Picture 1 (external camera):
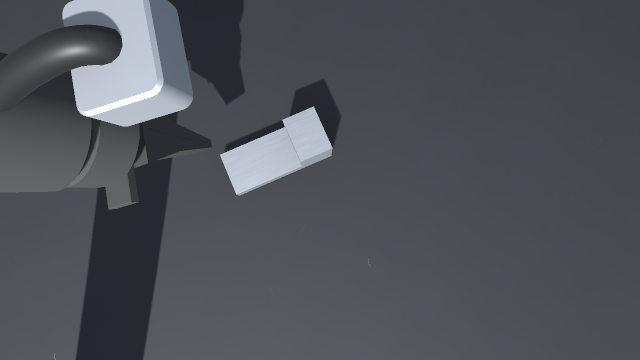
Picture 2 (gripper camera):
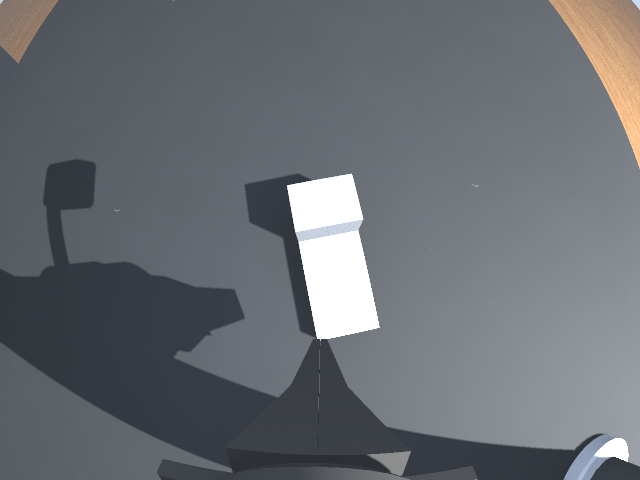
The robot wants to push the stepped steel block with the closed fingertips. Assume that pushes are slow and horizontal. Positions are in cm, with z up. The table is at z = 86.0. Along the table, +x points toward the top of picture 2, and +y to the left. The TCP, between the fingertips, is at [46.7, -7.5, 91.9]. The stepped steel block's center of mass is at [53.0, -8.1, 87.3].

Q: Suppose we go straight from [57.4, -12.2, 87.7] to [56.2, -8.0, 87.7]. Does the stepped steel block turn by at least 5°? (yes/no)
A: yes
